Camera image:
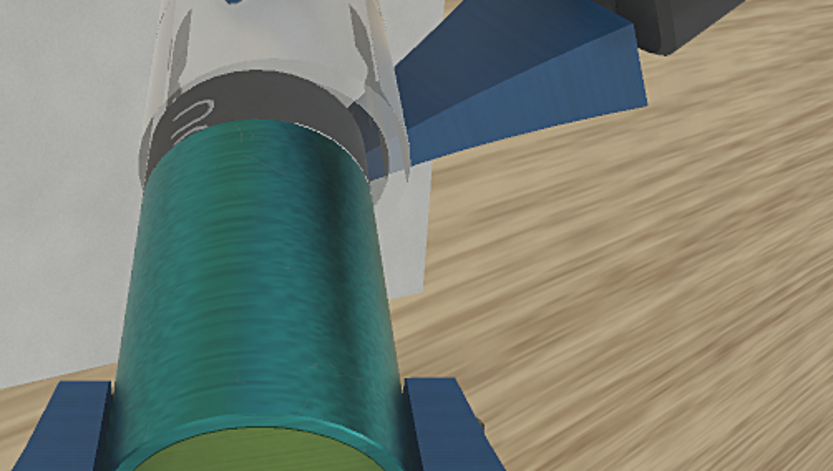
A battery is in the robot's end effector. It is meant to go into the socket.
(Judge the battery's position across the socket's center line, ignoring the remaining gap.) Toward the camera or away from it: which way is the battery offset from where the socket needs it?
Toward

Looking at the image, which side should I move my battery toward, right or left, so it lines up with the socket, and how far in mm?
Right, 2.7 mm

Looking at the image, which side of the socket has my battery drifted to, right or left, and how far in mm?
Left, 2.7 mm

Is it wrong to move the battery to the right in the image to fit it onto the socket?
No

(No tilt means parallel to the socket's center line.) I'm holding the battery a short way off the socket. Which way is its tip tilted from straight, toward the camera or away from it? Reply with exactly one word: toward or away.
away

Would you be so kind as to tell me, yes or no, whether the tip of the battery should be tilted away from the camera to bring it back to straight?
No
